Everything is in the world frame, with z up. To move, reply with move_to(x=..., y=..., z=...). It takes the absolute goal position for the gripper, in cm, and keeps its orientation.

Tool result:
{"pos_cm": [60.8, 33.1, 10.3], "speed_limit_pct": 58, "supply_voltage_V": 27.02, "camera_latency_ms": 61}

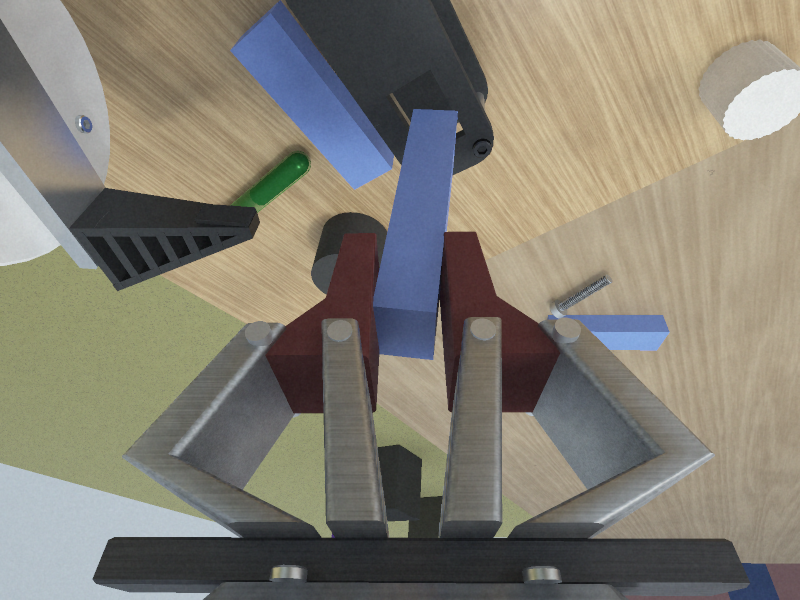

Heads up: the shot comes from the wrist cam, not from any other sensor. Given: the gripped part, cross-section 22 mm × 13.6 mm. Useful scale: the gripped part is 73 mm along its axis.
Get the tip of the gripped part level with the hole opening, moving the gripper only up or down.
move_to(x=60.8, y=33.1, z=9.3)
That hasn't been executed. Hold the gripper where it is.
move_to(x=60.8, y=33.1, z=10.3)
